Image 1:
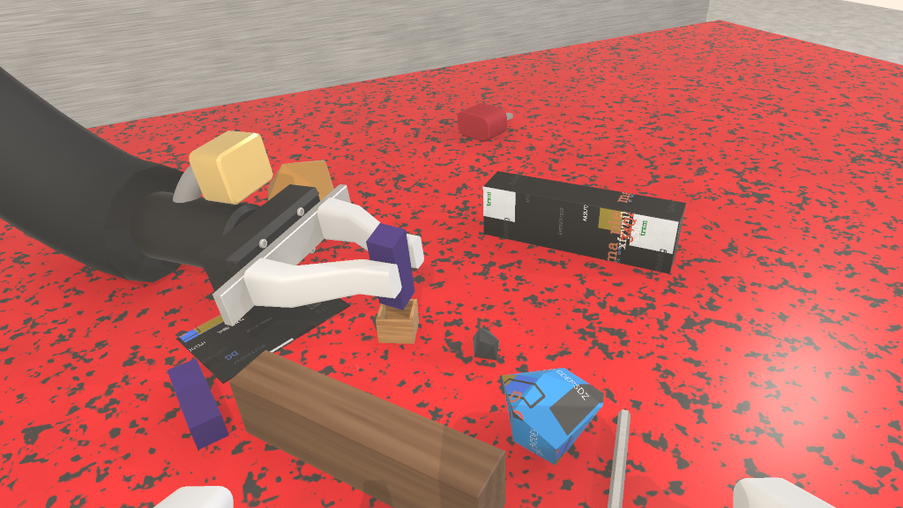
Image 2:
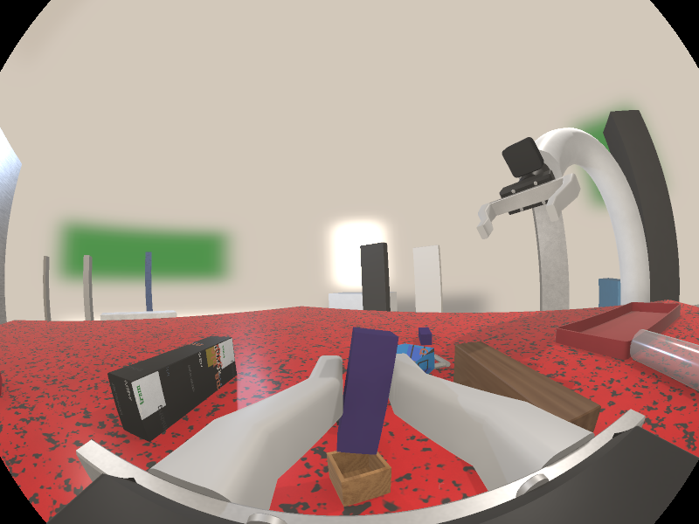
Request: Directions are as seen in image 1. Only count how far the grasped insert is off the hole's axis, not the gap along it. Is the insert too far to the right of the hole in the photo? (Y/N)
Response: Y
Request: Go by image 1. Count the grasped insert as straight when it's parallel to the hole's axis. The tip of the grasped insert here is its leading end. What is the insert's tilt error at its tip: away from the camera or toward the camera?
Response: The tip is off by 11° away from the camera.
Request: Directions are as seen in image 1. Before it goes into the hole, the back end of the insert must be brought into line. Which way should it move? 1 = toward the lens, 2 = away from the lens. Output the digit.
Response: 2
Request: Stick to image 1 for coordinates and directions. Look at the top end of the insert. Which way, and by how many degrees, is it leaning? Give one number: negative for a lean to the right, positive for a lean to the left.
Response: +2°
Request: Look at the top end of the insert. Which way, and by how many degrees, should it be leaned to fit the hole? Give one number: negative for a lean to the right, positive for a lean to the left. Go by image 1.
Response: -2°
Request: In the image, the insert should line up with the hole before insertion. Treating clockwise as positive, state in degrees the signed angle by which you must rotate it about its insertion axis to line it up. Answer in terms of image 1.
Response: -18°
